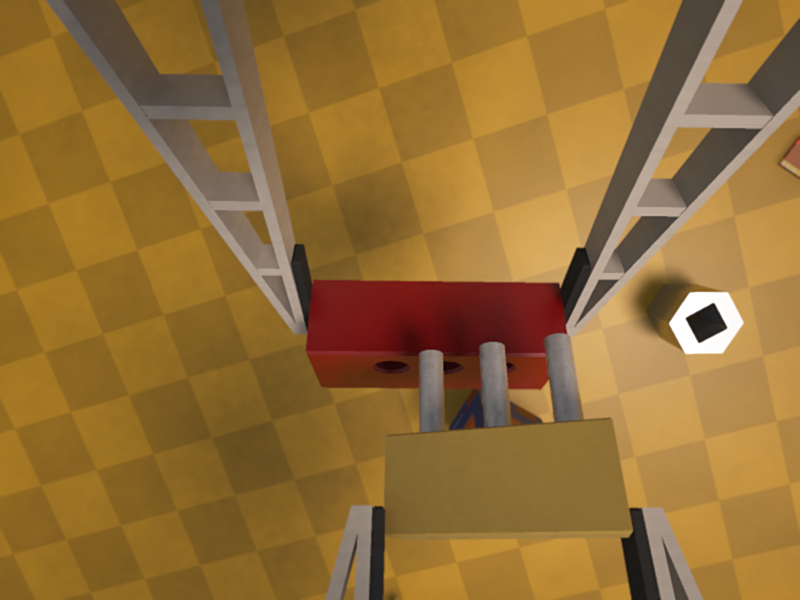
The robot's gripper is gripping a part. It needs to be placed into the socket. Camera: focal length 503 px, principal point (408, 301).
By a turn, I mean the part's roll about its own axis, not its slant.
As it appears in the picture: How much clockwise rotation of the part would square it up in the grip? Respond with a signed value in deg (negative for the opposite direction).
20
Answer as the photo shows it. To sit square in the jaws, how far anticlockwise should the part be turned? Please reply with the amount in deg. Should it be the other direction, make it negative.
-20
